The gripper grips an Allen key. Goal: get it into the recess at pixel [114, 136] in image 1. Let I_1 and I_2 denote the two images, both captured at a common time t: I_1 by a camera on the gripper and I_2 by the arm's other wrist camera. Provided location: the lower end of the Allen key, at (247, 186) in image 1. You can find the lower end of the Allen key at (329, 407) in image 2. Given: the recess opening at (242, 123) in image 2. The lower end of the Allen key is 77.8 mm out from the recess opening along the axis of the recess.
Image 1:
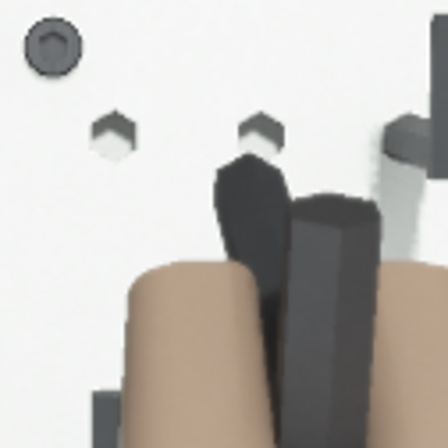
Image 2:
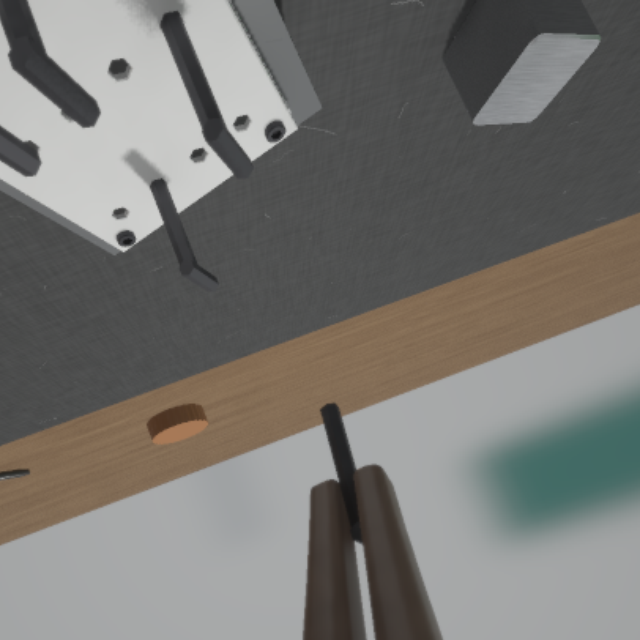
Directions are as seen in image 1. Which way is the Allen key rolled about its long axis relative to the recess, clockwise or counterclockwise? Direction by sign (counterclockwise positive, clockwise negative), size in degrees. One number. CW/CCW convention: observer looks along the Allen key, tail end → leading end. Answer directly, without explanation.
0
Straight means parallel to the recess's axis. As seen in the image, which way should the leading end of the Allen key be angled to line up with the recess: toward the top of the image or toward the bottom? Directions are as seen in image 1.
bottom
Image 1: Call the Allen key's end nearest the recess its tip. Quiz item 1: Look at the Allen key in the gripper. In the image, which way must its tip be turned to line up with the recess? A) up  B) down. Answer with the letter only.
B
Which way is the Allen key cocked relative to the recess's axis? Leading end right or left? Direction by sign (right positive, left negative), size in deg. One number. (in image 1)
-2
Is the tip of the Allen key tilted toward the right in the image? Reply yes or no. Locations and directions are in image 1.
no
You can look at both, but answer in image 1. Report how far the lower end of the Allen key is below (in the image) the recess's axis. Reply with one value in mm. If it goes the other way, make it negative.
0.2
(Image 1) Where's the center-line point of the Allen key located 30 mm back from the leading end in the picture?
(312, 408)
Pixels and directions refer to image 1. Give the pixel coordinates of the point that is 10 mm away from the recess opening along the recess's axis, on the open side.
(115, 140)
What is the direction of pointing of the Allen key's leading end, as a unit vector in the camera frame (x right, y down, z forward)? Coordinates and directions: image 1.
[0.00, -0.39, 0.92]
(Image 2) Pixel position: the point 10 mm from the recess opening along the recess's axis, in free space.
(255, 156)
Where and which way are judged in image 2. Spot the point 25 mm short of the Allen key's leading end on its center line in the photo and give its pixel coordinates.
(354, 501)
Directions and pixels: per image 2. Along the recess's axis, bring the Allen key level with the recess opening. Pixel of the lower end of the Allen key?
(219, 140)
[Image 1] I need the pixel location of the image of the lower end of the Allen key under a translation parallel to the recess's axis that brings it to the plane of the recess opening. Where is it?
(188, 138)
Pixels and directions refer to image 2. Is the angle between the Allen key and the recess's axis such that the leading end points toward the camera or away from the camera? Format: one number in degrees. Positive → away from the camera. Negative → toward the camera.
17
